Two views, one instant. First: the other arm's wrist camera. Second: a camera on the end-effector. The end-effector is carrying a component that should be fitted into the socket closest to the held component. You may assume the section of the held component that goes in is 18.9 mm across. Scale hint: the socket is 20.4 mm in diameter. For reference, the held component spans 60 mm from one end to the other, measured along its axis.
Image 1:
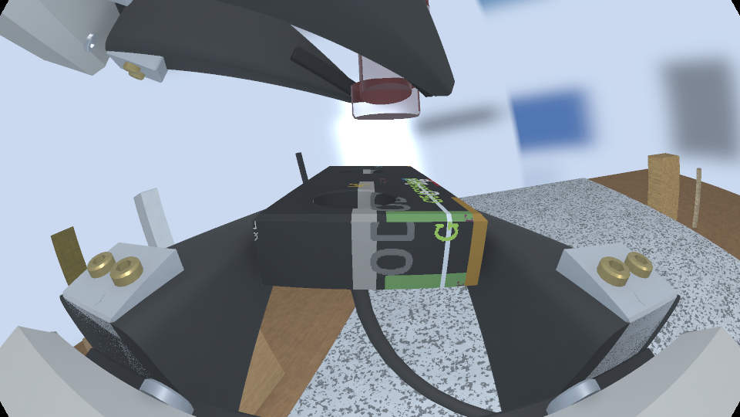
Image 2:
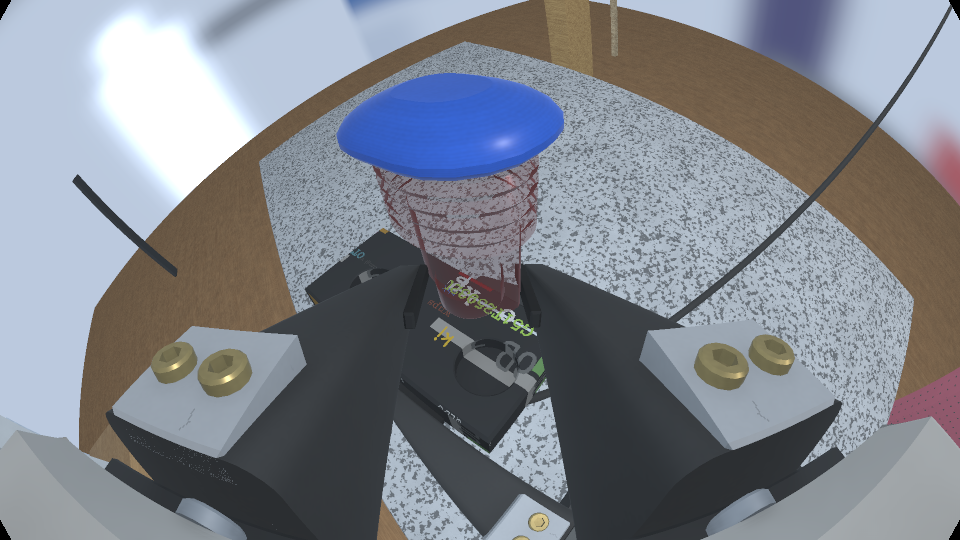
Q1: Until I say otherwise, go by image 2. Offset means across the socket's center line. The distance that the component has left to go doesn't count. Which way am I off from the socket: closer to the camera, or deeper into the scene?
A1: Deeper into the scene.

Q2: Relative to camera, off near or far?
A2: Far

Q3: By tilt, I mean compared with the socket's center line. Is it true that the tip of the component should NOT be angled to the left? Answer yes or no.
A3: no

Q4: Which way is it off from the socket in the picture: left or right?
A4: Left

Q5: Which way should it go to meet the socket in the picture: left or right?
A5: Right

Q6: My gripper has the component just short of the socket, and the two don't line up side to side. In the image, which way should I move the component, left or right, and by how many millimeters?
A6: Right, 2.7 mm

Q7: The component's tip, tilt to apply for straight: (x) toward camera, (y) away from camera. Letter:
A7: x

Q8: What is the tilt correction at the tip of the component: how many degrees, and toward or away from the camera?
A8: 2° toward the camera

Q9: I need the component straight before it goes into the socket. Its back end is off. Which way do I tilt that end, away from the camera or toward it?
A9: Away from the camera.
